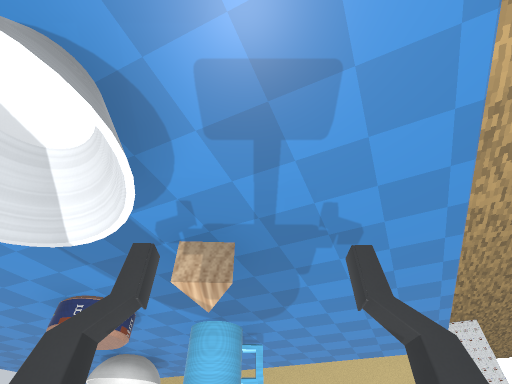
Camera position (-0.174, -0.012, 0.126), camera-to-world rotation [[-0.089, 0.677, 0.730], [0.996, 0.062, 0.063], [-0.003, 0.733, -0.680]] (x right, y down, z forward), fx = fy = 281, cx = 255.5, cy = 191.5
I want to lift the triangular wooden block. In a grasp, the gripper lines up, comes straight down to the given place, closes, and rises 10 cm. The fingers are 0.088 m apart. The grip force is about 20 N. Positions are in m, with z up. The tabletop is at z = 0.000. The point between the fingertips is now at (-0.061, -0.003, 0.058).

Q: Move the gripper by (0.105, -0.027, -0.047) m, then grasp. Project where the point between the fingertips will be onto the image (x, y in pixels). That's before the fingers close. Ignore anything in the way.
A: (210, 265)

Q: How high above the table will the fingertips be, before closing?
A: 0.011 m

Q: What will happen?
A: It's held firmly, and lifts cleanly.

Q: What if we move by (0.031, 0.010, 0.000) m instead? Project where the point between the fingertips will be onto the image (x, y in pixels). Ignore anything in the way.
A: (266, 281)

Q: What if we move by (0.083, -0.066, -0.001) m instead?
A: (144, 309)

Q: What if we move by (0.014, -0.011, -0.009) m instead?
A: (229, 249)

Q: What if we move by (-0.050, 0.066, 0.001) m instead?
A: (455, 187)
